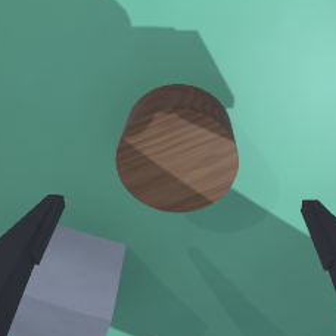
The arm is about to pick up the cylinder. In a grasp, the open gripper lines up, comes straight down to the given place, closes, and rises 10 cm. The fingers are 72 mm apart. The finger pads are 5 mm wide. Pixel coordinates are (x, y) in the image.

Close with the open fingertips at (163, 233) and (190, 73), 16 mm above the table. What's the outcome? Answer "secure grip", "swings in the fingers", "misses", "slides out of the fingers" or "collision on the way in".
secure grip
